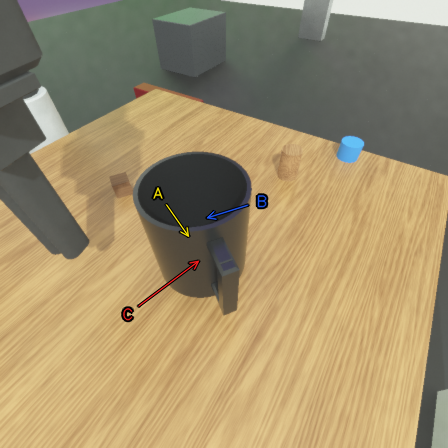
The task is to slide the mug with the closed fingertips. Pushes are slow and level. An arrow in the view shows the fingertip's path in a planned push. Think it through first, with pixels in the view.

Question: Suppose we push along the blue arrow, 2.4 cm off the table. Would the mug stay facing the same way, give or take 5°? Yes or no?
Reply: Center of mass: (201, 237)
Path: (247, 205) to (207, 217)
Looking along the push, its line passes 3.5 cm right of the center of mass.
Pushing on the right turns it counterclockwise.
Answer: No
